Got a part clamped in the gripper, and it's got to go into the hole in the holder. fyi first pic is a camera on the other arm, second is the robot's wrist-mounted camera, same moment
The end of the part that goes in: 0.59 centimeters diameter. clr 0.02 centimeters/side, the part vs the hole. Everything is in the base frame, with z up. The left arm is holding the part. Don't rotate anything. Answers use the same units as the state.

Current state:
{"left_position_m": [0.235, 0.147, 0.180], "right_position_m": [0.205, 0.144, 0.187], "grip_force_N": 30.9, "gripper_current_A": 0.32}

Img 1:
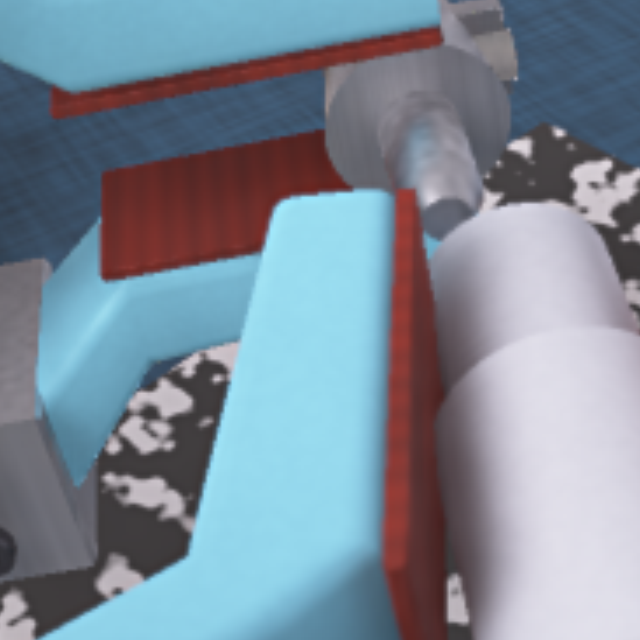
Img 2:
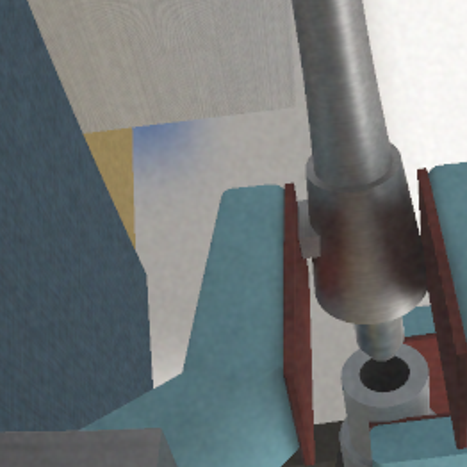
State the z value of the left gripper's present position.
0.180
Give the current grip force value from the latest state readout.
30.9 N
